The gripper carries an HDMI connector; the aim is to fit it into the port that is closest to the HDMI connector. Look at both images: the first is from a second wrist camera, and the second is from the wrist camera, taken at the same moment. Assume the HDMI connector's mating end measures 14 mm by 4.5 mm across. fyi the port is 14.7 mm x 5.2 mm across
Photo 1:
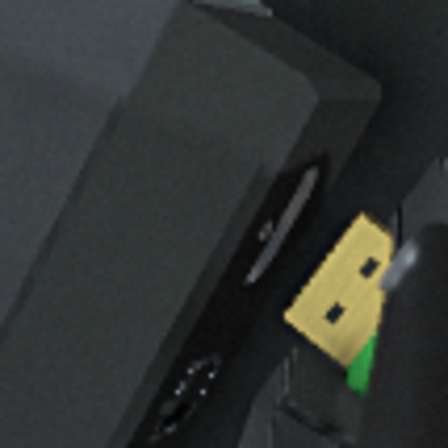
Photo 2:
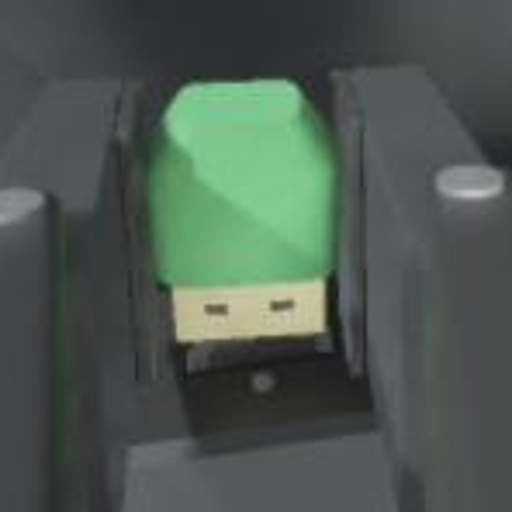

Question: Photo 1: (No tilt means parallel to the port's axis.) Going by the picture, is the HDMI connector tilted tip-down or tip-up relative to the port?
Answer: tip-up
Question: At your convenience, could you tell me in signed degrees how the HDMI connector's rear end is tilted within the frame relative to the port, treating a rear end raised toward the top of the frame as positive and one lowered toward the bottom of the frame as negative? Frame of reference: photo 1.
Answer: -6.6°
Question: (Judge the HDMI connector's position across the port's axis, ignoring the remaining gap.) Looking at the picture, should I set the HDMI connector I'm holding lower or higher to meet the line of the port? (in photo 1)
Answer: higher
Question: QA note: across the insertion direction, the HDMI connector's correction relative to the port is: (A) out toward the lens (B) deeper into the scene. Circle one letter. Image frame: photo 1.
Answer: B
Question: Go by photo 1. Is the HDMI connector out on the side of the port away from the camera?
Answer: No
